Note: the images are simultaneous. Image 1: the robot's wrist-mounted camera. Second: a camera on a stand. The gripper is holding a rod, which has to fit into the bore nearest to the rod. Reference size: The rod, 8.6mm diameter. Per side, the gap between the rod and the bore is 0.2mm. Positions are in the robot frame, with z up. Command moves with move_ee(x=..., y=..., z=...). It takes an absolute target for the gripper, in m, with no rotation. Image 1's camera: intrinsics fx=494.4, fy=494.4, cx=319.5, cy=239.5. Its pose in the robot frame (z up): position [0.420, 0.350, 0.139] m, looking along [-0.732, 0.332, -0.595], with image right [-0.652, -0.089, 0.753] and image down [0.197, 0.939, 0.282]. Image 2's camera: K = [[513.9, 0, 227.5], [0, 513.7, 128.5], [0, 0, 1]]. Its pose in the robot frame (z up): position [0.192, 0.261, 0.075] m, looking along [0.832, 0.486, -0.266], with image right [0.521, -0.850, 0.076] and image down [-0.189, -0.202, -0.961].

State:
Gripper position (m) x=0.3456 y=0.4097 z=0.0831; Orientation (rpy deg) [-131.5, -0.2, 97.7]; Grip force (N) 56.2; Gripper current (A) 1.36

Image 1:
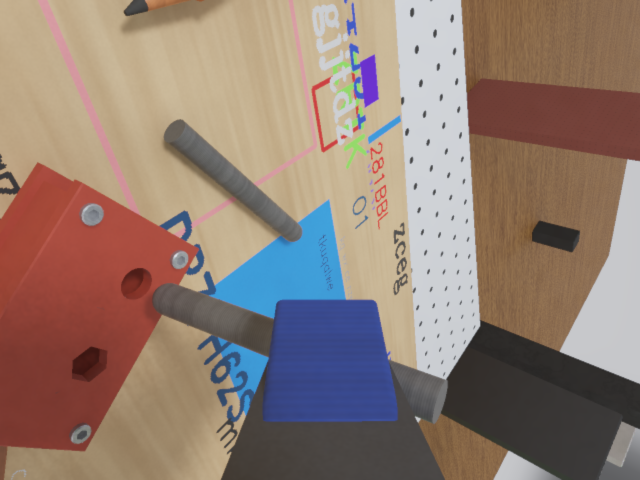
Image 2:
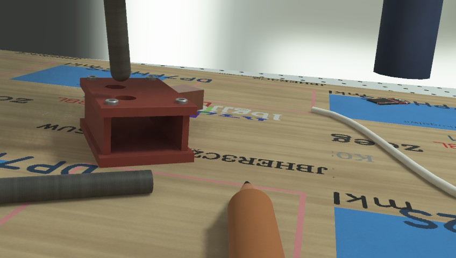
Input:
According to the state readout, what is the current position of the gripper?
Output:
x=0.3456 y=0.4097 z=0.0831
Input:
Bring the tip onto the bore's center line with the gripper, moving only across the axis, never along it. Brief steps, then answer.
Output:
Now at x=0.3456 y=0.4097 z=0.0831
Move by x=0.0017 y=-0.0010 z=0.0000
x: 0.3456 + 0.0017 = 0.3473
y: 0.4097 - 0.0010 = 0.4087
z: 0.0831 + 0.0000 = 0.0831
Final answer: move_ee(x=0.3473, y=0.4087, z=0.0831)
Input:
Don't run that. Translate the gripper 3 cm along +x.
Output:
move_ee(x=0.3756, y=0.4097, z=0.0831)
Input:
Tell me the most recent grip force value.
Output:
56.2 N
